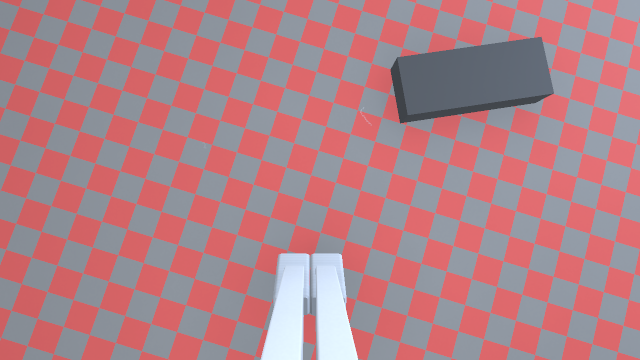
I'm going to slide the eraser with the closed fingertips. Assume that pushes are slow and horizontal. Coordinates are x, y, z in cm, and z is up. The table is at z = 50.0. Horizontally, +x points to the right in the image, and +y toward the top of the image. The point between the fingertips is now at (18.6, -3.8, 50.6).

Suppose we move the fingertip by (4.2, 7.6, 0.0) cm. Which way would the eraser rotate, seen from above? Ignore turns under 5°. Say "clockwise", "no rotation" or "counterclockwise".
clockwise

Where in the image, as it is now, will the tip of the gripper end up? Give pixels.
(429, 43)

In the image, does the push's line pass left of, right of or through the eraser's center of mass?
Left of it
